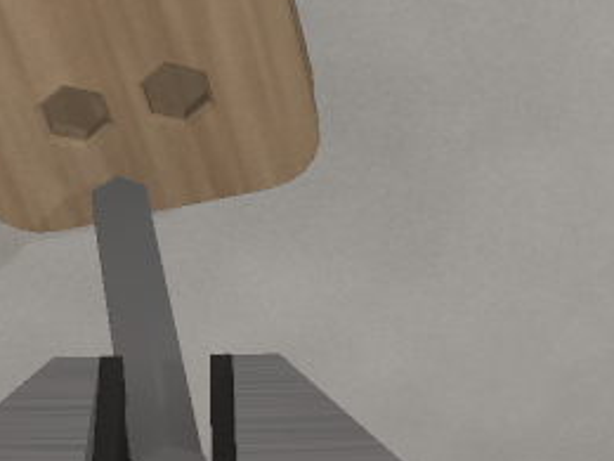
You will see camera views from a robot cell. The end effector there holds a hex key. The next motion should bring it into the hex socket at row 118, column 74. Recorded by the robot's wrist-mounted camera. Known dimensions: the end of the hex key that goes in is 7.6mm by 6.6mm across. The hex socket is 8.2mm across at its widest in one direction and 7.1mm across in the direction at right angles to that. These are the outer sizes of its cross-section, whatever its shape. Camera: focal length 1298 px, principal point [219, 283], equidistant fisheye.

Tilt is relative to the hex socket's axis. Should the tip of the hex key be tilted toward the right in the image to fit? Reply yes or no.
yes
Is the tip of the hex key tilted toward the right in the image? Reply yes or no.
no
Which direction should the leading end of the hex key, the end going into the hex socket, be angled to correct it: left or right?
right
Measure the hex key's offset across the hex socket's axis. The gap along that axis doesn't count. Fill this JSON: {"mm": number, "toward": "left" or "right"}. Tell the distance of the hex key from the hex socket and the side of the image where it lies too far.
{"mm": 6, "toward": "right"}
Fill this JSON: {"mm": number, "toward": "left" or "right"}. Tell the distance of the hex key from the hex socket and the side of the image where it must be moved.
{"mm": 6, "toward": "left"}
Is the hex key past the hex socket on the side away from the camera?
Yes
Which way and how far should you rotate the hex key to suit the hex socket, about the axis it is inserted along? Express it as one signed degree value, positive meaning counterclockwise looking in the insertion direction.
+13°
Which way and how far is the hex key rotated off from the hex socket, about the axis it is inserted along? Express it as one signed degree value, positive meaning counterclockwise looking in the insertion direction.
-13°
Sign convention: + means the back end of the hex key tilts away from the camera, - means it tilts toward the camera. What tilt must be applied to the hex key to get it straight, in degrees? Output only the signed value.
+7
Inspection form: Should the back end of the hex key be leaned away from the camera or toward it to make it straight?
The back end should be leaned 7° away from the camera.
